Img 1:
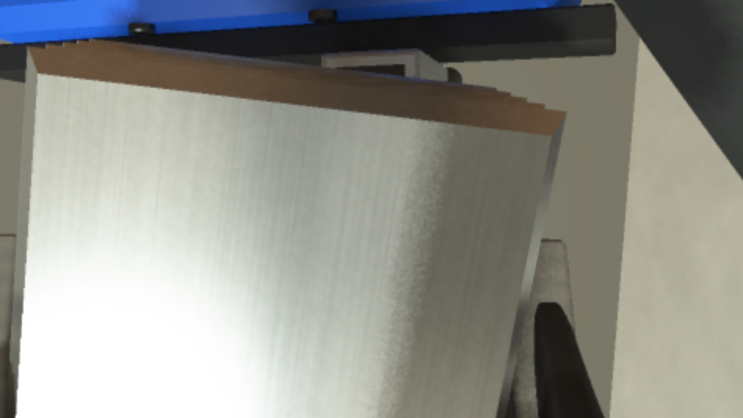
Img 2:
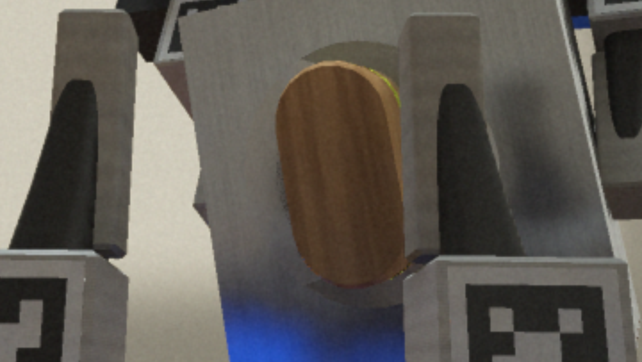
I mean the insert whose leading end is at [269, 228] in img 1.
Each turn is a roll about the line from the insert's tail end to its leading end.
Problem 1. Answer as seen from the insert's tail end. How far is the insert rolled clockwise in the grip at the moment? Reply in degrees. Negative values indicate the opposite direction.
6
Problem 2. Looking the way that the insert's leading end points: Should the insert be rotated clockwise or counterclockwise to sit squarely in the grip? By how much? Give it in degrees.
Counterclockwise, 6°
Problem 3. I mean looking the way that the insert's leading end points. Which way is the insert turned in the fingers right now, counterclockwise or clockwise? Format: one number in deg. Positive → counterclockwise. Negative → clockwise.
-6
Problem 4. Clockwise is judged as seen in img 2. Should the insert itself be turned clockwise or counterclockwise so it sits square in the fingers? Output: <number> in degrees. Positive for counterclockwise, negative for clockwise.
-6
